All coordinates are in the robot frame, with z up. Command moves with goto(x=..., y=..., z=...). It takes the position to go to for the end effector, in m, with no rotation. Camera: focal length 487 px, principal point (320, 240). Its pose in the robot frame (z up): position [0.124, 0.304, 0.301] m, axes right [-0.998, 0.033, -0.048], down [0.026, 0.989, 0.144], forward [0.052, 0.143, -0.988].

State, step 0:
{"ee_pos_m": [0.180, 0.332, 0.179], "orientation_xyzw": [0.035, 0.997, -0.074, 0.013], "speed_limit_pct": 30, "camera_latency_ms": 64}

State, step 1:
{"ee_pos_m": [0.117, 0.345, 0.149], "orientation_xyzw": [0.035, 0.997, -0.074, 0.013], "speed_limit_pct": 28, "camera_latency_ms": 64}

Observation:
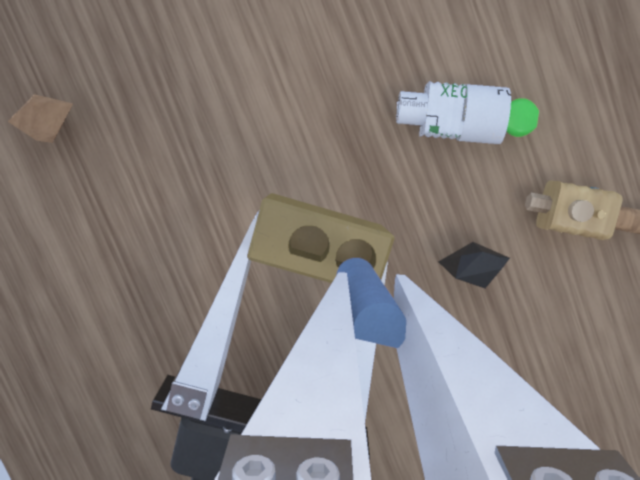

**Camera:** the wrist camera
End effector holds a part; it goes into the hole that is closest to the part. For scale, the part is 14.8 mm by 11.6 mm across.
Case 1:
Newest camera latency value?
64 ms
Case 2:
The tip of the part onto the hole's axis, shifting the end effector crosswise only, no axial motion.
goto(x=0.115, y=0.342, z=0.149)
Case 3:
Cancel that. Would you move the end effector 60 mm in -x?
goto(x=0.057, y=0.345, z=0.149)
